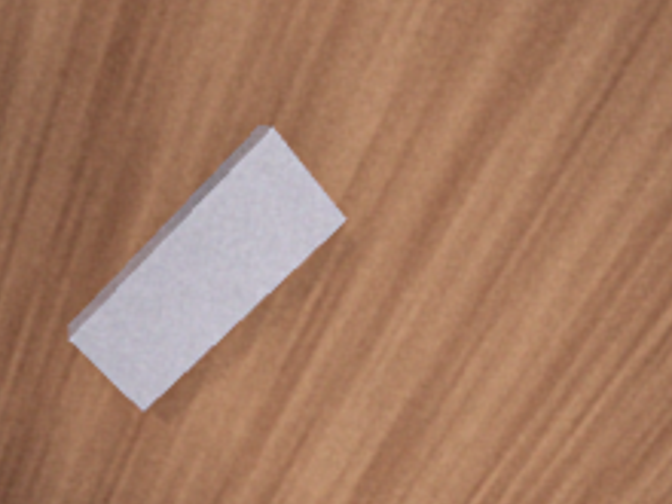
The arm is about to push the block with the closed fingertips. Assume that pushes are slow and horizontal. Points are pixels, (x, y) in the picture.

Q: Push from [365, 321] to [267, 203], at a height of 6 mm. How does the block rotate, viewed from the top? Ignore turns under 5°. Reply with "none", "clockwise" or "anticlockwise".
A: anticlockwise
